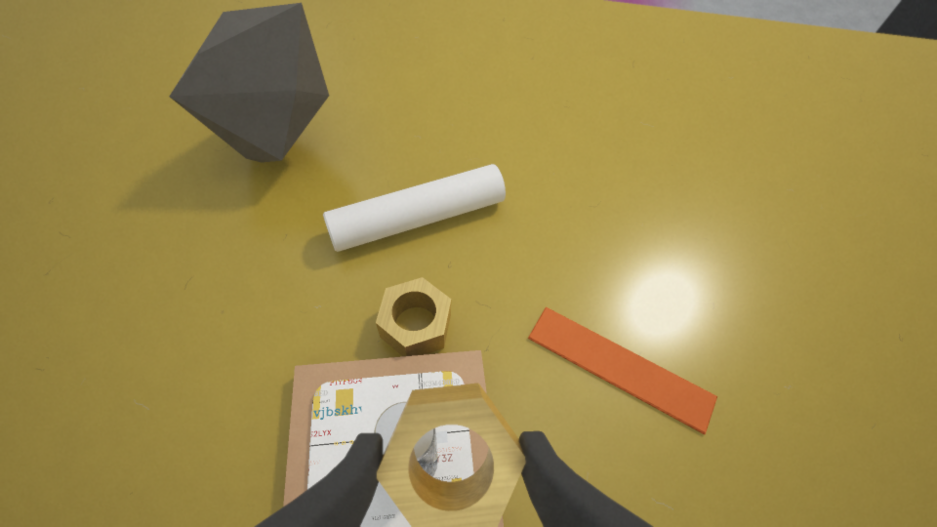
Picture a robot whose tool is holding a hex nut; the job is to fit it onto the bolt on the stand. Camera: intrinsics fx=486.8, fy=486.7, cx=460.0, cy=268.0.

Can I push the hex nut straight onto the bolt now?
No. Swing the hex nut's top 31° up in the image, pivoting on its leading end. Shift the hex nut 15 mm left and 7 mm up in the image. Then push it straight on.
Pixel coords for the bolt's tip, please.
(404, 431)
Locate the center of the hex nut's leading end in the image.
(451, 443)
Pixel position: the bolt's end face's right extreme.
(433, 431)
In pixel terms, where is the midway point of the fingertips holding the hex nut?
(451, 451)
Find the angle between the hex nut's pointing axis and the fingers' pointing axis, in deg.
0
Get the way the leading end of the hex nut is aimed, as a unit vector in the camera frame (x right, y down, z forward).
[-0.02, 0.02, 1.00]
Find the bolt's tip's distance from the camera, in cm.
16.2 cm
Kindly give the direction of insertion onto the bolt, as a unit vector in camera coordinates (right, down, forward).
[-0.02, 0.52, 0.85]
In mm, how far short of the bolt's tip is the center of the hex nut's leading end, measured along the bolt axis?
Can't tell exactly from nearly end-on: probably 14 to 31 mm. A side view would help.
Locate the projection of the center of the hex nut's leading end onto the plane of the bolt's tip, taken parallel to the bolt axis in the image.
(450, 455)
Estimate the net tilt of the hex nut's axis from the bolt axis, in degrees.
31
